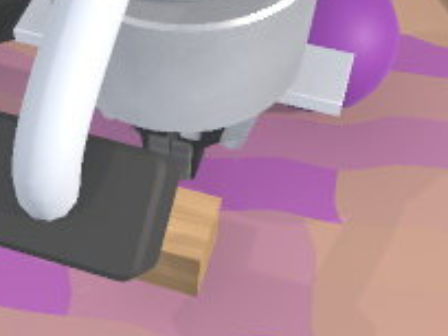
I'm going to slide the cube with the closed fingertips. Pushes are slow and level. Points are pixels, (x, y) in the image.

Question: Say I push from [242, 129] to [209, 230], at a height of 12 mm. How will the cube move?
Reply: It slides, and turns clockwise by about 15° (seen from above).
